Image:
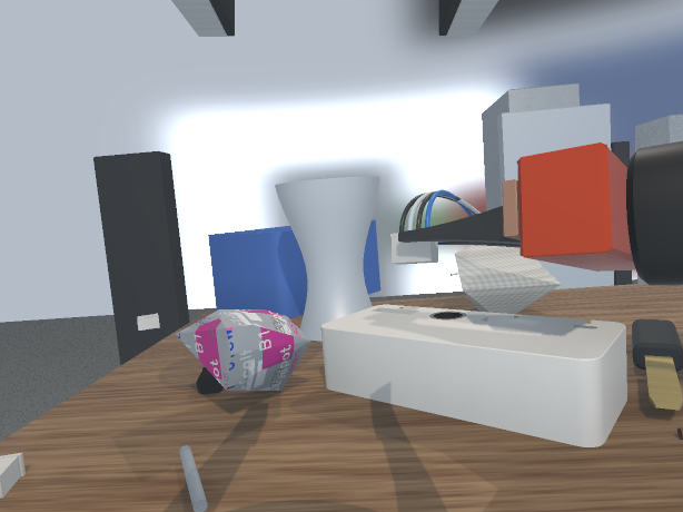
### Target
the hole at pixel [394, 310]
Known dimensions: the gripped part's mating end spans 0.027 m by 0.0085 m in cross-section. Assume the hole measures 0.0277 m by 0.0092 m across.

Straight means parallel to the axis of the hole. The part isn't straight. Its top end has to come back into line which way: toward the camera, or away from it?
toward
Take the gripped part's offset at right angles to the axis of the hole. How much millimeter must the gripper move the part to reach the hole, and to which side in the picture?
14 mm to the left
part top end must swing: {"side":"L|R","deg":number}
{"side":"L","deg":3}
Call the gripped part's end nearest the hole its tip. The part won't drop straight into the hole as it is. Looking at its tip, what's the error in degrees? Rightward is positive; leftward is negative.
-3°
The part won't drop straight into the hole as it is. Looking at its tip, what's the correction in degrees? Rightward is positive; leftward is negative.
+3°
